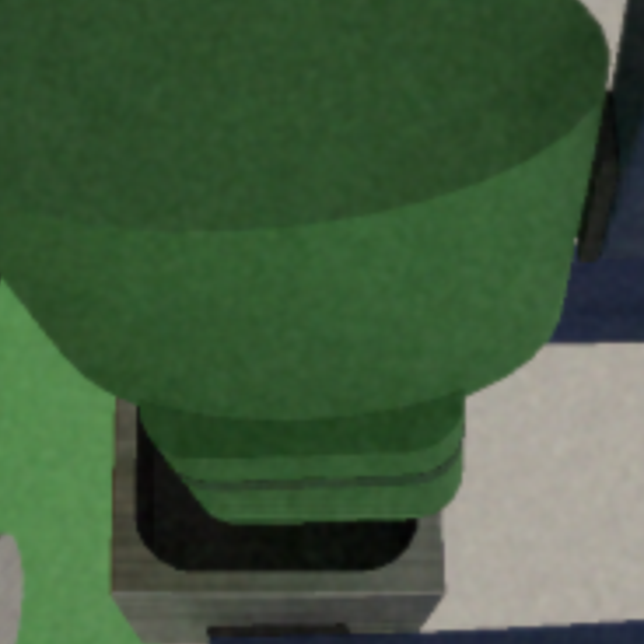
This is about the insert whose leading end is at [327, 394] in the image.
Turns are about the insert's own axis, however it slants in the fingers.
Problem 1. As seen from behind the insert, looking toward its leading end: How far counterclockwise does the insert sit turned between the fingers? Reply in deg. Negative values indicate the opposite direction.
0
